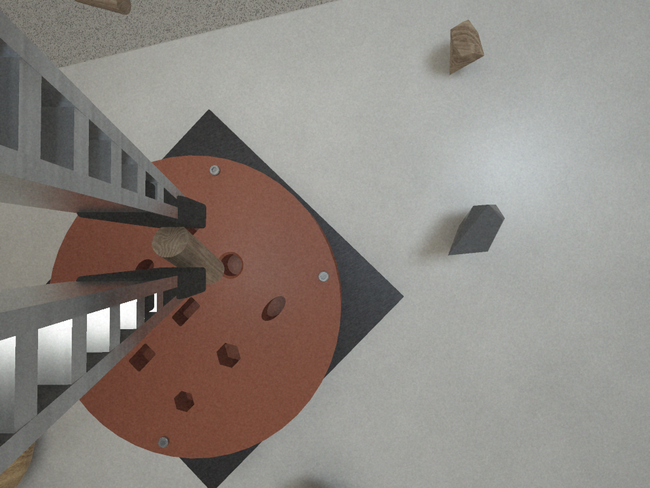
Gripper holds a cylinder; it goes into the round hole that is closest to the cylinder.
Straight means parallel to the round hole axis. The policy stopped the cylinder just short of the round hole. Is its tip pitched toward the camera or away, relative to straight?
Its tip is pitched away from the camera.
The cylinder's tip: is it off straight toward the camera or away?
Away, by 4°.
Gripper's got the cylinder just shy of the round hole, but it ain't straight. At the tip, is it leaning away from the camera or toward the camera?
Away
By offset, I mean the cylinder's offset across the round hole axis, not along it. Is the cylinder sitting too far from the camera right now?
No
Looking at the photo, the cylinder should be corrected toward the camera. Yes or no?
No
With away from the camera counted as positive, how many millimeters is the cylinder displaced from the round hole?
-5.6 mm
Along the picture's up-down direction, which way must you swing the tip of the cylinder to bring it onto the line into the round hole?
Upward
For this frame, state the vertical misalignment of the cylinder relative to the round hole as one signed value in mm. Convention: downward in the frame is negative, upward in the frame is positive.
-1.4 mm
